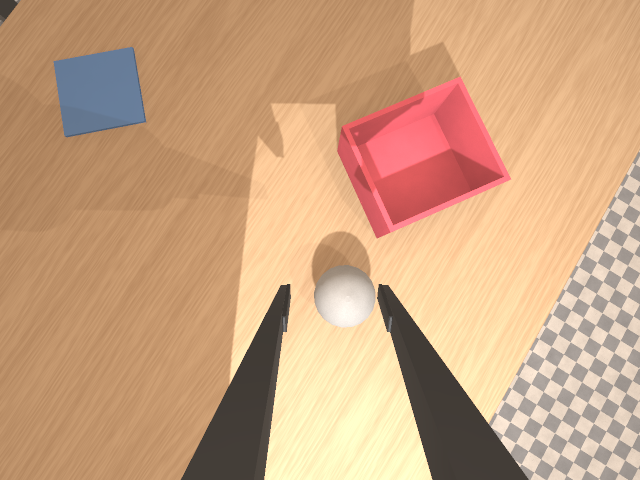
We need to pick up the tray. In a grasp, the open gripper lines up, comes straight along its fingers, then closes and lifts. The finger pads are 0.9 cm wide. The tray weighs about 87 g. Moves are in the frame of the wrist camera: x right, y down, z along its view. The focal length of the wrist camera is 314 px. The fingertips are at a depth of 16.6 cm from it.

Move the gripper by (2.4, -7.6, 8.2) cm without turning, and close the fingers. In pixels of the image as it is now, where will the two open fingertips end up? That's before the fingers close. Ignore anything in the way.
(330, 177) and (388, 177)

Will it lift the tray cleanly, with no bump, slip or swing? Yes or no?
Yes

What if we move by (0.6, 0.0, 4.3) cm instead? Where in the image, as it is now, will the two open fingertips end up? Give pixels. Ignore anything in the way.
(305, 280) and (375, 280)

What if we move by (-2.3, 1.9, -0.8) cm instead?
(243, 330) and (334, 330)

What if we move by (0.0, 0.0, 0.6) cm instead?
(291, 289) and (375, 289)

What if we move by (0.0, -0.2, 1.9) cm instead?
(293, 282) and (371, 282)

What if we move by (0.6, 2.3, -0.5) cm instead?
(301, 336) and (391, 336)

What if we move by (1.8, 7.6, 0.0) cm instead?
(323, 434) and (410, 434)

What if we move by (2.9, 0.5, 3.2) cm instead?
(340, 289) and (413, 290)

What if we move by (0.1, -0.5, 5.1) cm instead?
(298, 271) and (364, 271)
